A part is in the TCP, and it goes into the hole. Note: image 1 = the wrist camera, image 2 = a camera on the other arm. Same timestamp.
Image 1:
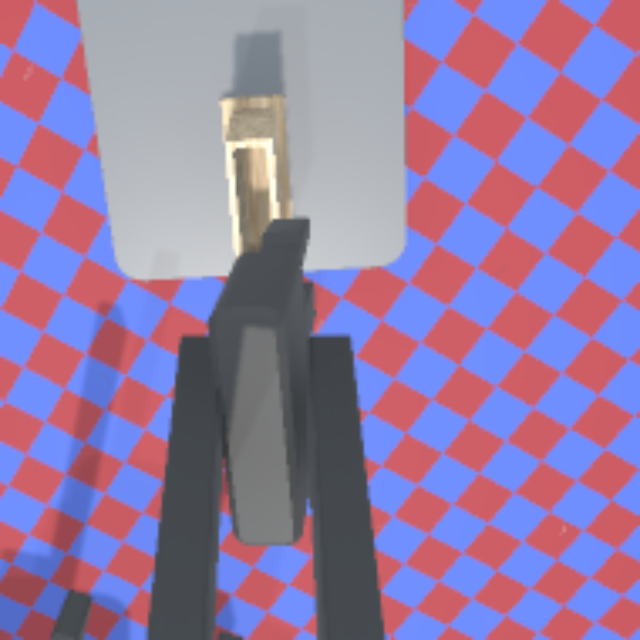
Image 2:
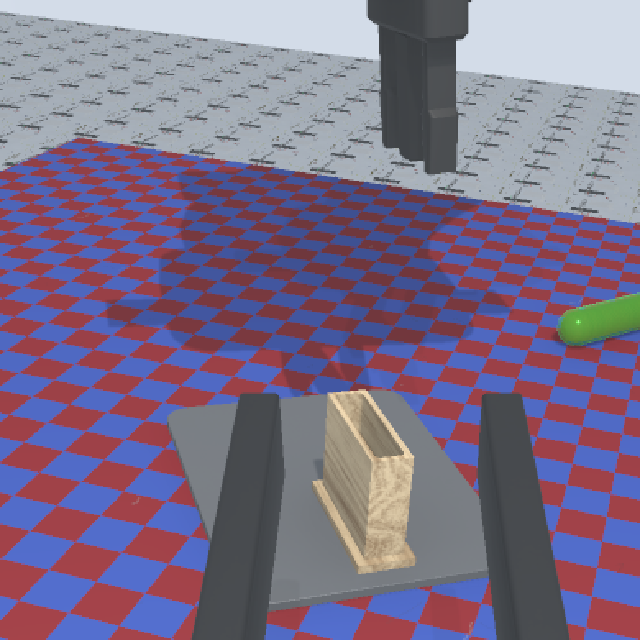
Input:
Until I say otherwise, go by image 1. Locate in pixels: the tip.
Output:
(296, 297)
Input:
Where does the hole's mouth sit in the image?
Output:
(255, 218)
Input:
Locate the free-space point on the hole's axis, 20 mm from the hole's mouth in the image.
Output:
(251, 255)
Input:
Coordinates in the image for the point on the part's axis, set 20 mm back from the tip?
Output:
(280, 351)
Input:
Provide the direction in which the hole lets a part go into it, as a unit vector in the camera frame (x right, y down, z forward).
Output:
[0.02, -0.49, 0.87]
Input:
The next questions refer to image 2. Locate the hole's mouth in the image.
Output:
(368, 423)
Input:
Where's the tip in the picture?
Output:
(418, 157)
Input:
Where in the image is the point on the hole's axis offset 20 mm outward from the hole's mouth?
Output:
(375, 338)
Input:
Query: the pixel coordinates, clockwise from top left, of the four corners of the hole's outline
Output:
(334, 395), (362, 392), (405, 454), (376, 458)
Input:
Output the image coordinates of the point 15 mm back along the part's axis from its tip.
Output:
(416, 77)
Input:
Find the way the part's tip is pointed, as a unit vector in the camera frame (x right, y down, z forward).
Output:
[0.04, 0.86, 0.51]
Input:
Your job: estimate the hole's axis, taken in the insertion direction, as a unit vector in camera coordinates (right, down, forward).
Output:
[-0.07, 0.85, 0.52]
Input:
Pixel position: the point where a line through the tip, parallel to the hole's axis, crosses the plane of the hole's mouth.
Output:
(395, 406)
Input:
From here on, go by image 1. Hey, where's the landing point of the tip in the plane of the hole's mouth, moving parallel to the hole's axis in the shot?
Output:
(296, 184)
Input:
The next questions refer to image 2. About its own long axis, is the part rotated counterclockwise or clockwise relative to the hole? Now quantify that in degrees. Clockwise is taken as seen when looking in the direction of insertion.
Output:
1° counterclockwise
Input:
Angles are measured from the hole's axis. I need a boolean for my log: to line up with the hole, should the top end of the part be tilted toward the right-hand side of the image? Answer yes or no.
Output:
yes
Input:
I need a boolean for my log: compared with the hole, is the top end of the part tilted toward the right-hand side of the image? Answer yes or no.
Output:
no
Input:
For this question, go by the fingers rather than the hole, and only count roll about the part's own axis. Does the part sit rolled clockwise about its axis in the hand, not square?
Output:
no
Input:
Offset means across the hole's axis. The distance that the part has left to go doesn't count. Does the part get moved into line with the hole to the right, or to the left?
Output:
left
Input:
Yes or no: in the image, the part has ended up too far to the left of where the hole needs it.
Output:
No
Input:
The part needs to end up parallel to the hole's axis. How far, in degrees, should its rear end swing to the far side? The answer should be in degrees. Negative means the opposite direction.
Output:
0
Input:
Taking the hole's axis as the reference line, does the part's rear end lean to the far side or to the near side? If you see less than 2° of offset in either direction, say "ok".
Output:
ok
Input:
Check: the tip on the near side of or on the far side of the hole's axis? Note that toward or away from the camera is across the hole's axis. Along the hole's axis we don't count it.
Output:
far side
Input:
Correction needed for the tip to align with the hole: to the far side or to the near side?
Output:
near side
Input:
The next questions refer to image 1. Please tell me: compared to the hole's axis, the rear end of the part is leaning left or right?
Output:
left
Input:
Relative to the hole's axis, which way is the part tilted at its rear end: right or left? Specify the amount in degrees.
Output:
6° left
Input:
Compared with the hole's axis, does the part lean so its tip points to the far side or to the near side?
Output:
far side
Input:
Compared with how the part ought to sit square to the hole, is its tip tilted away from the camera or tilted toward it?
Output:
Away from the camera
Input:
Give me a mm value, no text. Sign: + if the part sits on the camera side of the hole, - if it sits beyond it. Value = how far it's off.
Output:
7.2
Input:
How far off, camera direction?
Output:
7.2 mm too close to the camera.
